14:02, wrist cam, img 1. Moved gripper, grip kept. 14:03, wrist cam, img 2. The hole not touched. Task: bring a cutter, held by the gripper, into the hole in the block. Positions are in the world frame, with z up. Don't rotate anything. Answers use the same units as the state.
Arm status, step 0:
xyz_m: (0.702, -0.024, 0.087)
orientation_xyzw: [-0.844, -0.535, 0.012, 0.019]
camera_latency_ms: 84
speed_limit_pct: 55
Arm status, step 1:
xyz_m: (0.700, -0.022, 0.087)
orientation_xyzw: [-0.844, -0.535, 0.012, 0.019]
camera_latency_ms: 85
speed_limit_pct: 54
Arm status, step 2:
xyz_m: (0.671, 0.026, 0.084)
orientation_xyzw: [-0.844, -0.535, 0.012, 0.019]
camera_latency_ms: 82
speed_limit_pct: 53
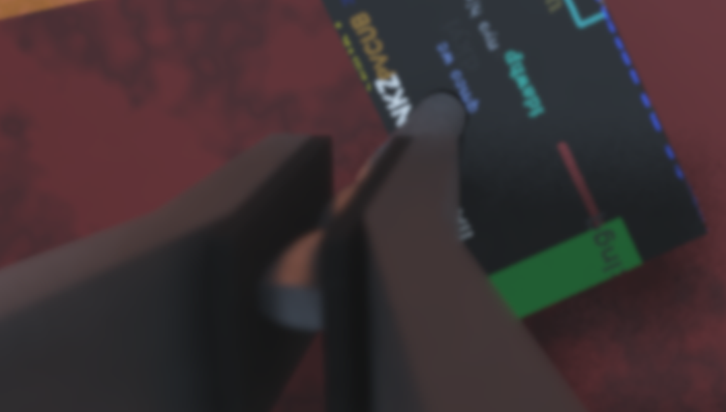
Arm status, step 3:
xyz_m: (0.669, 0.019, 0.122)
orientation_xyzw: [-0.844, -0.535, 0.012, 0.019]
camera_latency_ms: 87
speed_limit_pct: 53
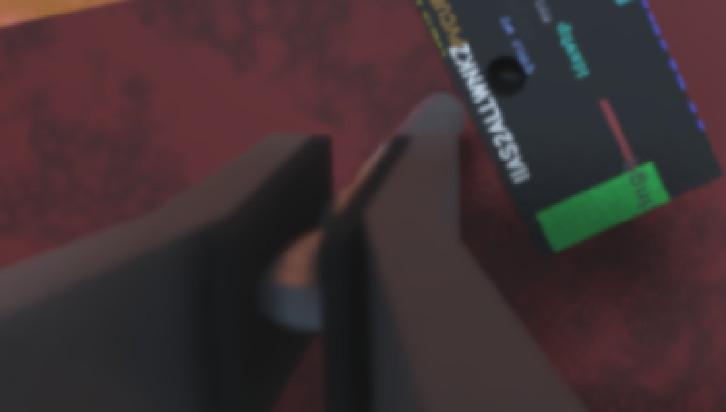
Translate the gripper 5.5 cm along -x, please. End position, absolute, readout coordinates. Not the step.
(0.614, 0.019, 0.122)

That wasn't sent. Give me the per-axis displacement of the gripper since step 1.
(-0.031, 0.041, 0.035)
